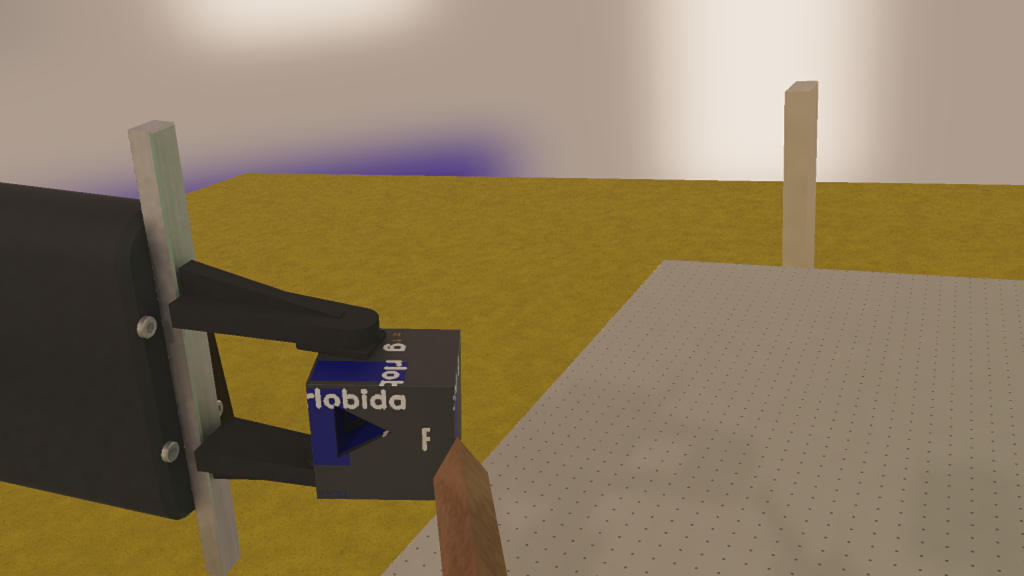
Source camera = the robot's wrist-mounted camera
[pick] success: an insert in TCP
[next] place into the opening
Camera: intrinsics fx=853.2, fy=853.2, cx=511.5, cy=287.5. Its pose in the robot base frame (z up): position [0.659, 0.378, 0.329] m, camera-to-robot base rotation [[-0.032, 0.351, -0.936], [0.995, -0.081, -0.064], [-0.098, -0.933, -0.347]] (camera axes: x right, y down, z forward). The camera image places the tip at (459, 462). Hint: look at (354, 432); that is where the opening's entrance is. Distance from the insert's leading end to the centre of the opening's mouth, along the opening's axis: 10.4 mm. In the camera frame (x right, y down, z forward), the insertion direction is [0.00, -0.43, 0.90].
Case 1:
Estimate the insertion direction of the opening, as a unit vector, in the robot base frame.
[-1.00, -0.02, 0.09]
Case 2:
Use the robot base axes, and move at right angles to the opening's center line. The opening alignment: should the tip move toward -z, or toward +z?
+z
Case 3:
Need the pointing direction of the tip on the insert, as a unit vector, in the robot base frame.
[-0.98, -0.17, 0.12]
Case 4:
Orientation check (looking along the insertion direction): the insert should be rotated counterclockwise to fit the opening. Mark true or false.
True
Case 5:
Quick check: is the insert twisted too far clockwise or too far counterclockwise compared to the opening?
clockwise
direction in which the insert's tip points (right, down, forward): [-0.15, -0.44, 0.89]
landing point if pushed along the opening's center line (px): (462, 432)
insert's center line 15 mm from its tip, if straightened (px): (454, 513)
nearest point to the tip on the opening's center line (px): (345, 462)
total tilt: 8°
